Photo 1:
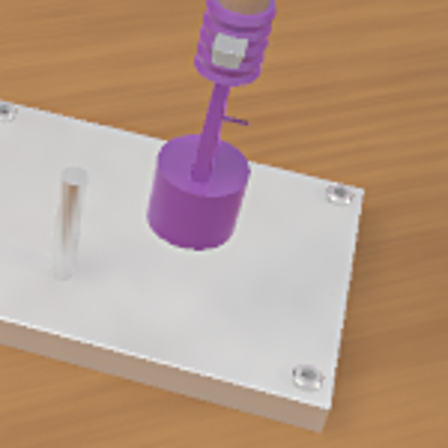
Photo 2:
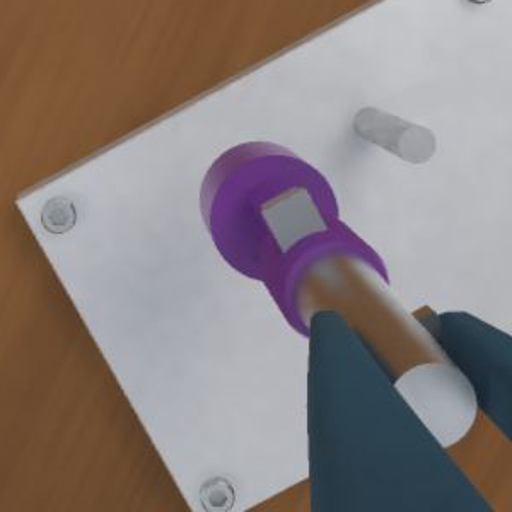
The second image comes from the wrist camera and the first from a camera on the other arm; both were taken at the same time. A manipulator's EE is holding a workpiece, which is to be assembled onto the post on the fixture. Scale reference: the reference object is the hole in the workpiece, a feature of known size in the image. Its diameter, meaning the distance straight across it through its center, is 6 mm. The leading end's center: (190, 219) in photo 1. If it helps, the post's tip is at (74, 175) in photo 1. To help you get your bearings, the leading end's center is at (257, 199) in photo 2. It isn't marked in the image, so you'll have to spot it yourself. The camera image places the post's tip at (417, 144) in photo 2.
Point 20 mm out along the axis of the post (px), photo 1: (86, 95)
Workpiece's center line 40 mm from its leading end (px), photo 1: (231, 48)
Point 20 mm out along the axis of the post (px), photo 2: (465, 166)
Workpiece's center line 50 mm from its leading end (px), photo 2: (337, 294)
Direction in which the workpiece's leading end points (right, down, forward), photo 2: [-0.01, -0.10, 0.99]
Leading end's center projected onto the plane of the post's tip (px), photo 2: (257, 198)
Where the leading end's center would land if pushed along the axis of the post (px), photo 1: (190, 220)
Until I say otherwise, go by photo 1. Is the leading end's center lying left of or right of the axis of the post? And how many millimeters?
Right, 23.6 mm
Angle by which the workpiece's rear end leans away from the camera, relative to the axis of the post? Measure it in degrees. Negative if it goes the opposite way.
0
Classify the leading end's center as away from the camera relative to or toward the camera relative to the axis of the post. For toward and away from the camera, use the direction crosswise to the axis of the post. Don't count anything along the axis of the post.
Toward
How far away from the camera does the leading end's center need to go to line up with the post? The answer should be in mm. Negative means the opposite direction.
+6.7
